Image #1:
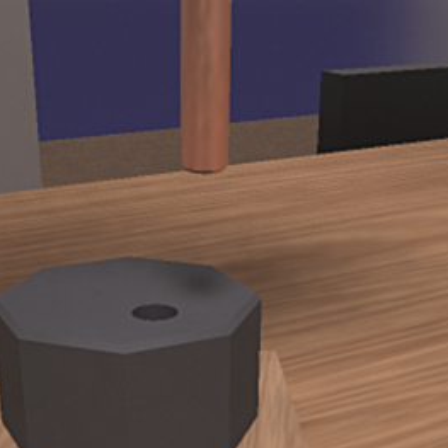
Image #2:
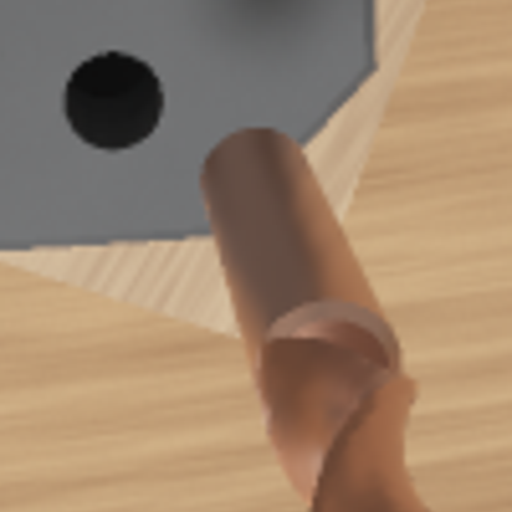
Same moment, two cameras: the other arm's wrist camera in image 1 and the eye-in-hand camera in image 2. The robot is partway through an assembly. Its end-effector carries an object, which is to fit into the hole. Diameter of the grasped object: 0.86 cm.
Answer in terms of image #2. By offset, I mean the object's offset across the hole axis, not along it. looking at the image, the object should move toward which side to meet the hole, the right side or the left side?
the left side
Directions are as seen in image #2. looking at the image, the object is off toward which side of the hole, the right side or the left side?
the right side
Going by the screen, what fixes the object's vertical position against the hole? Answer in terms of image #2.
Bring it higher
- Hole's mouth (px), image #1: [154, 312]
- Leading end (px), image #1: [204, 169]
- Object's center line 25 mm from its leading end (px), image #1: [205, 22]
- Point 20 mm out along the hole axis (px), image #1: [152, 209]
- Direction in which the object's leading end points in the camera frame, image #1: [-0.01, 0.89, 0.46]
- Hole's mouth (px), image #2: [113, 101]
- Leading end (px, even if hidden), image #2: [255, 178]
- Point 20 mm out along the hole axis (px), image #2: [122, 152]
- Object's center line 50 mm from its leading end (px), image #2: [350, 428]
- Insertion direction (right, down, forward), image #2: [-0.08, -0.21, 0.97]
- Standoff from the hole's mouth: 26.6 mm
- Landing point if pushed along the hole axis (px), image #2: [224, 107]
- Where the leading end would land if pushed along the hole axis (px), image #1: [204, 306]
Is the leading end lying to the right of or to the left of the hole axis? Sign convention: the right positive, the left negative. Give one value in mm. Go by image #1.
9.6
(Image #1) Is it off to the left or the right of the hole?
right
